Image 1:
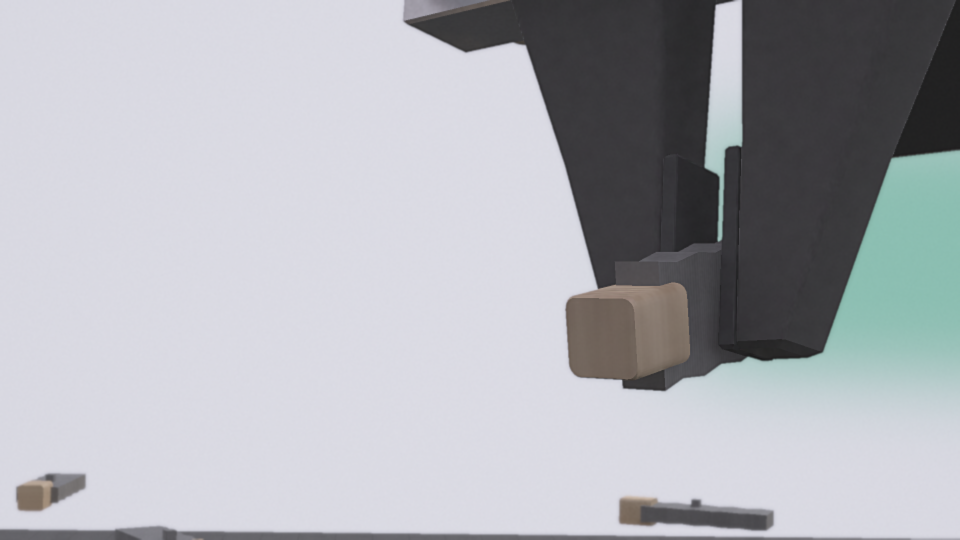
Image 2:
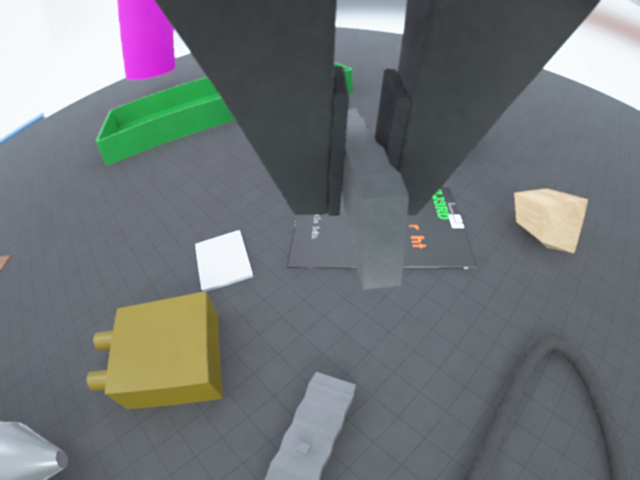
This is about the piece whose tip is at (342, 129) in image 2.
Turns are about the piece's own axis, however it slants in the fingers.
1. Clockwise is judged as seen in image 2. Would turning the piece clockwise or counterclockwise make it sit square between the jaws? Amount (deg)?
clockwise, 5°

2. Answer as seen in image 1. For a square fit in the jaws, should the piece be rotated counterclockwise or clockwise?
counterclockwise

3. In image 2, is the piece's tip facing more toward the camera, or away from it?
away
